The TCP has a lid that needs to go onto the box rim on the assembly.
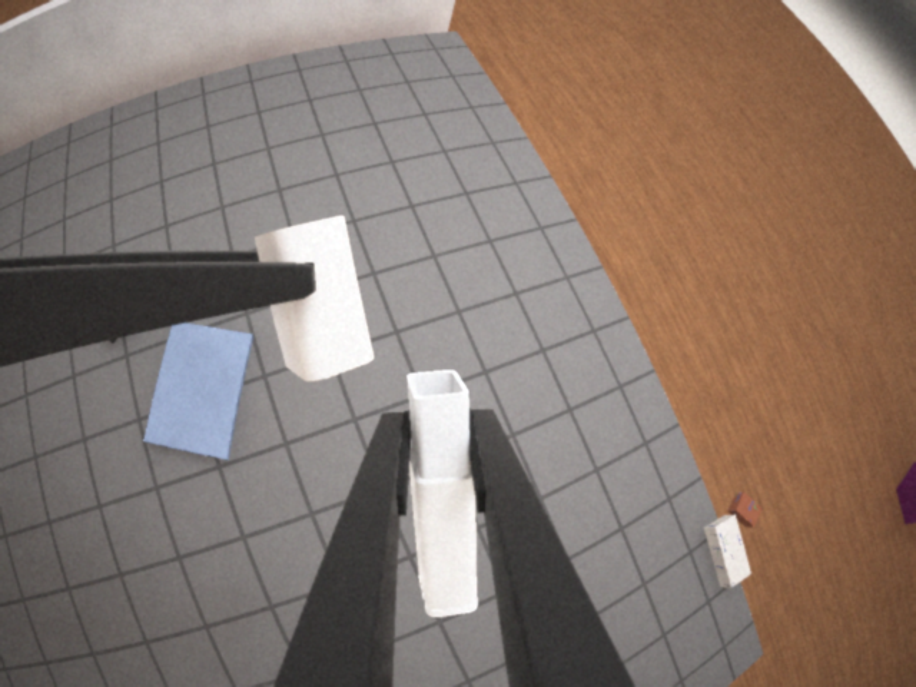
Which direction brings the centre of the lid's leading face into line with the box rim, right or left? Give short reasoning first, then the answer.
Leading end at (327, 362), box rim at (436, 383)
Gap along the axis ≈ 7.9 mm
Pushed straight on, it lands at (331, 392)
Its miss has a component of 105.8 px left
Scale that way ≈ 3.94 px/mm
Offset = 105.8 / 3.94 = 26.9 mm
Answer: Right

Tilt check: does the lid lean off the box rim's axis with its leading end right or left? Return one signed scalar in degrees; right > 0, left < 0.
8

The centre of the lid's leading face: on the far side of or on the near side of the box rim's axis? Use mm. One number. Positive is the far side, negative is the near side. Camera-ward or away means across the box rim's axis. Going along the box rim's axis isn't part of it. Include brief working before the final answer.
Leading end at (327, 362), box rim at (436, 383)
Gap along the axis ≈ 7.9 mm
Pushed straight on, it lands at (331, 392)
Its miss has a component of 1.1 px to the near side
Scale that way ≈ 1.34 px/mm
Offset = 1.1 / 1.34 = 0.8 mm
Answer: -0.8

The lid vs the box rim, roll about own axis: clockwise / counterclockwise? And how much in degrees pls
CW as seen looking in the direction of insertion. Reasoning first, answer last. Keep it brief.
Across its leading end, its midline runs from (294, 373) to (359, 351)
Matched to the box rim, that would run from (293, 370) to (362, 354)
So it's rolled about 23° counterclockwise
Answer: Counterclockwise, 23 deg

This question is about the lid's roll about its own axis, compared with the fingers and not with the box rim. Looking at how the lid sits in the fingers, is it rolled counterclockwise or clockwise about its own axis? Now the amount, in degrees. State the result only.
Counterclockwise, 23 deg

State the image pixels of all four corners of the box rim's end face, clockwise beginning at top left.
(406, 374), (454, 369), (469, 393), (414, 399)

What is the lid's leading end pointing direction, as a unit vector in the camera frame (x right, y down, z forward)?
[0.17, 0.94, 0.28]

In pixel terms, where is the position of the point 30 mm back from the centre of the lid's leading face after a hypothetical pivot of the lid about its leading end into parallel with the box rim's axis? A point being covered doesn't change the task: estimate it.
(317, 240)

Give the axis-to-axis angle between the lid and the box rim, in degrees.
8 deg
